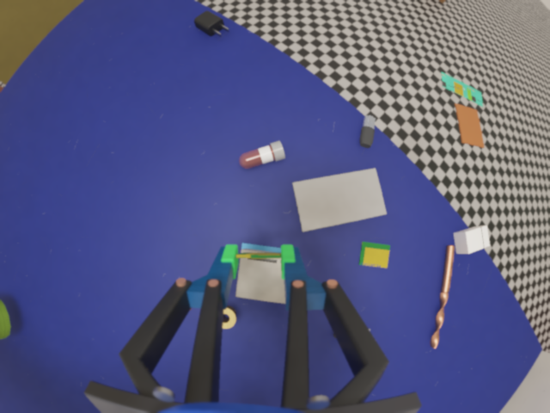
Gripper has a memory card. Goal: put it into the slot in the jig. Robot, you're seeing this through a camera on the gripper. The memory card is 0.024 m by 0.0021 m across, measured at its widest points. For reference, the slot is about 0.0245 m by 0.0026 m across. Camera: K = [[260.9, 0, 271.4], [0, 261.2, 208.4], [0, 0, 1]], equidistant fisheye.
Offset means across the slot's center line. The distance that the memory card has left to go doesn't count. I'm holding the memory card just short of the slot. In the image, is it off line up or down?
up

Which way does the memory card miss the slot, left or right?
right

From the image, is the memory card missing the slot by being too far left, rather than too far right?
No

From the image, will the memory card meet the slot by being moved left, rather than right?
Yes

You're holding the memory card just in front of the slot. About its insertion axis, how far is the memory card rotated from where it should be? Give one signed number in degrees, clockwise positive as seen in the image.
-7°

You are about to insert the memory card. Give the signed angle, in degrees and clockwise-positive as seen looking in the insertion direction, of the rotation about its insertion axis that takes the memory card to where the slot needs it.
+7°
